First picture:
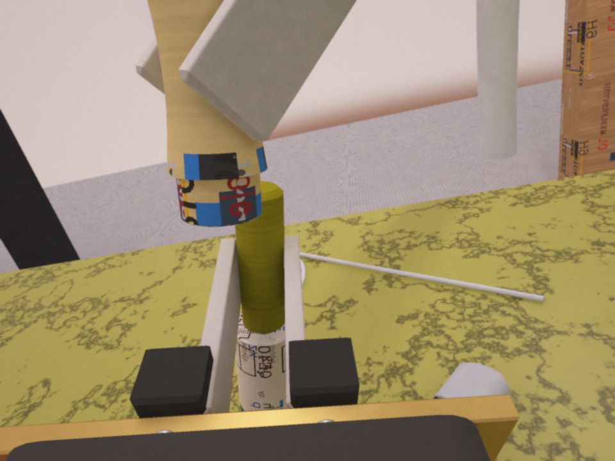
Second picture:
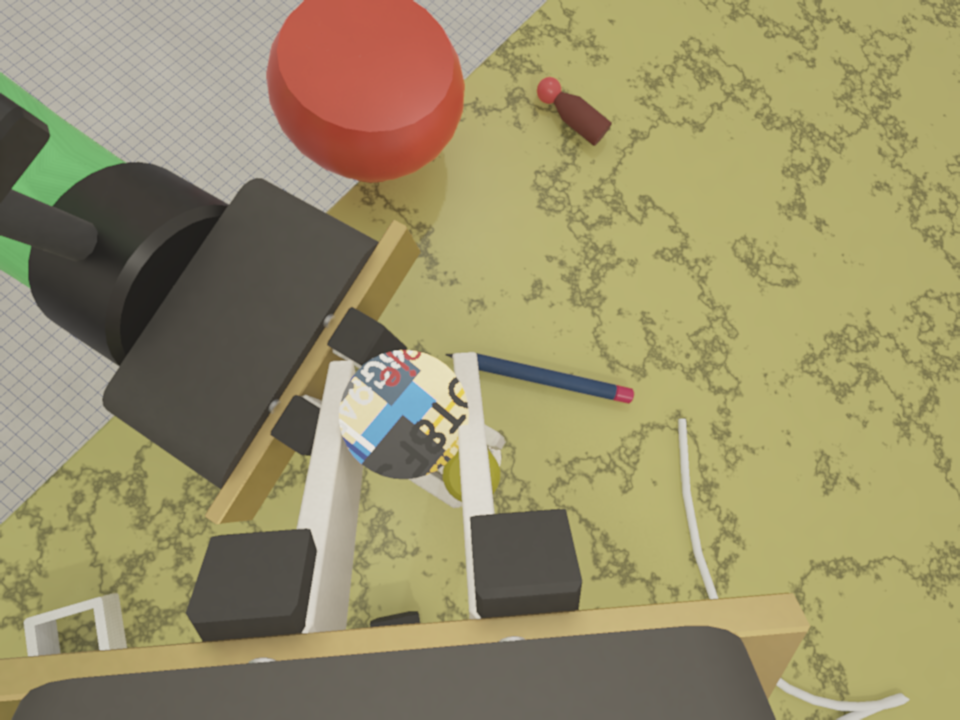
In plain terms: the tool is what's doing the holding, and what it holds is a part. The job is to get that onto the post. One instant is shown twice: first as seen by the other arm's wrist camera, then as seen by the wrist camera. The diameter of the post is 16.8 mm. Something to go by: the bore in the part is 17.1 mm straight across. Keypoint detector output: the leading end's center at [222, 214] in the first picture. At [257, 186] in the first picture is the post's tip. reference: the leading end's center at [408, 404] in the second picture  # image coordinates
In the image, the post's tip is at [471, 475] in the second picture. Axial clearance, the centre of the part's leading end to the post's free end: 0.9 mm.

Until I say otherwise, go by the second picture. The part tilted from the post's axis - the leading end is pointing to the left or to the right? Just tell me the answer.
Left
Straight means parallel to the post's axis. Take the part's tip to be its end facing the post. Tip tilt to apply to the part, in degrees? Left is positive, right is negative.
-4°
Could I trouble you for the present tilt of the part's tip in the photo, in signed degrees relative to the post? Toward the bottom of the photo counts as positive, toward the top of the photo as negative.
-2°
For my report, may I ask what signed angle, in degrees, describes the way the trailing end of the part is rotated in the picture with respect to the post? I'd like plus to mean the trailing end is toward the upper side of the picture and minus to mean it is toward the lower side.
-2°
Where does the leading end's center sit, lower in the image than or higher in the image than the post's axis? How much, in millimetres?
Higher, 20.0 mm
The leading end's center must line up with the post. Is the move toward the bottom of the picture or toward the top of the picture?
Down
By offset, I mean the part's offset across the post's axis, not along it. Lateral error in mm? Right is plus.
-18.2 mm
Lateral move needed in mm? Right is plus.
18.2 mm
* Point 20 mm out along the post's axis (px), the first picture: [254, 124]
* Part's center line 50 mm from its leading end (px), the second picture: [405, 413]
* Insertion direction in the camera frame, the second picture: [-0.04, 0.07, 1.00]
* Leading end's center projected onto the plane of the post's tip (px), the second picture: [408, 404]
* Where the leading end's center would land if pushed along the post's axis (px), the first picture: [222, 217]
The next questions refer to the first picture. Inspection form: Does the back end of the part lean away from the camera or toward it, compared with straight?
The back end leans 4° away from the camera.
